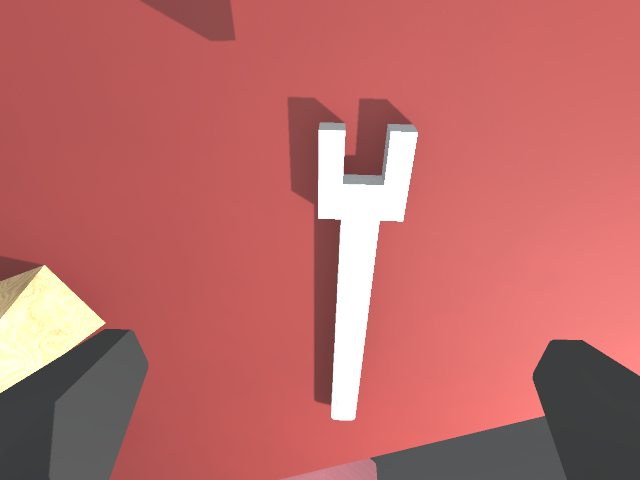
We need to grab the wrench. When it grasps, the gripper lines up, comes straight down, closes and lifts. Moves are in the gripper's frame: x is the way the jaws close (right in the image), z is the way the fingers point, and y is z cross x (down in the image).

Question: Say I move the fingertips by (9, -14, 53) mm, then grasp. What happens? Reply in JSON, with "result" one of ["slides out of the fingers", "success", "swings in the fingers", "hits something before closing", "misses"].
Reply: {"result": "misses"}

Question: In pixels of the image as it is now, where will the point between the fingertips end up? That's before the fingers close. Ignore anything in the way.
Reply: (361, 207)

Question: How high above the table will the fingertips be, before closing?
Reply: 19 mm

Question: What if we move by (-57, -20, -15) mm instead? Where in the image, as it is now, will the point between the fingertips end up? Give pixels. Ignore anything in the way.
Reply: (57, 343)

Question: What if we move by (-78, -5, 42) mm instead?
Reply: (126, 243)

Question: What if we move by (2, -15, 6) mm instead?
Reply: (345, 297)

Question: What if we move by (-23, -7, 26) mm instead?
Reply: (264, 268)
